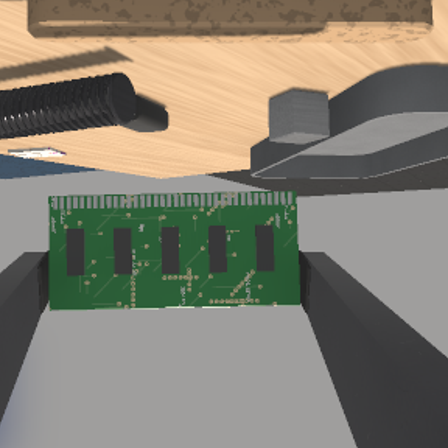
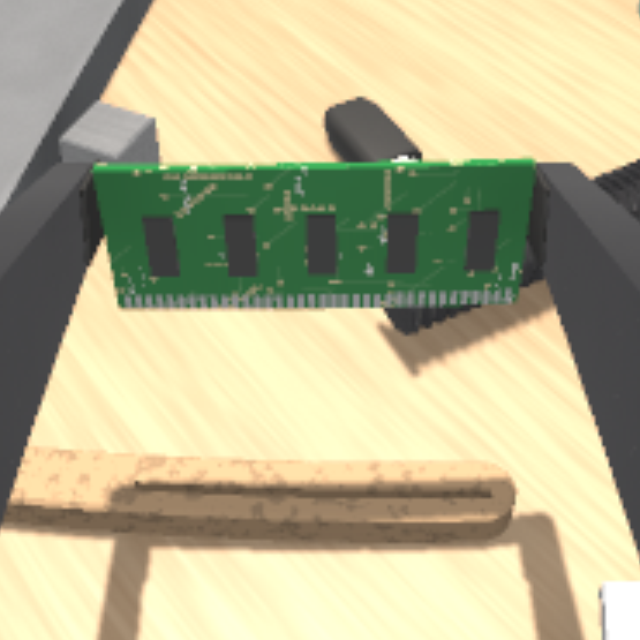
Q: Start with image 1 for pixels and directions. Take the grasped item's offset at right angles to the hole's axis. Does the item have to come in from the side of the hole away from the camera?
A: Yes

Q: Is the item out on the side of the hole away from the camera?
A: Yes

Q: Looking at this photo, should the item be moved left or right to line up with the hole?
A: It should be moved right.
